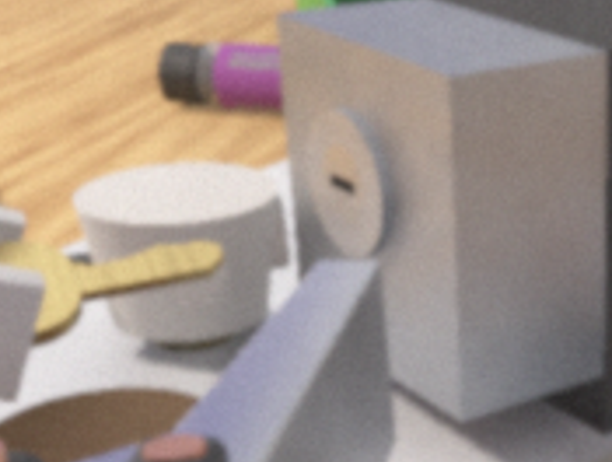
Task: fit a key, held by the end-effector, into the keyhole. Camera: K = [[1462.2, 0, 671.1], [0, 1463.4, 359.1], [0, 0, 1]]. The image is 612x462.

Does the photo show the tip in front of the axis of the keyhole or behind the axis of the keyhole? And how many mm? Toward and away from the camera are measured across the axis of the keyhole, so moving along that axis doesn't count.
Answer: behind, 3.1 mm
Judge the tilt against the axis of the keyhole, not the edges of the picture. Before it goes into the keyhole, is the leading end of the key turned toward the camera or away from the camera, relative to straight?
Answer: toward
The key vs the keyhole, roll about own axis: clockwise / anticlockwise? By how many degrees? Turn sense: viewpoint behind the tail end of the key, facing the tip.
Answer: Can't tell exactly from this view: somewhere between 26° clockwise and 7° anticlockwise. A closer look or another angle would help.
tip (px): [221, 253]
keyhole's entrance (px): [342, 184]
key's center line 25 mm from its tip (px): [69, 283]
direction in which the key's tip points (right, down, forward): [0.88, -0.23, 0.42]
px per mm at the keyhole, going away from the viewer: 2.5
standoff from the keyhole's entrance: 24.0 mm
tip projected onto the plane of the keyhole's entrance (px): [344, 226]
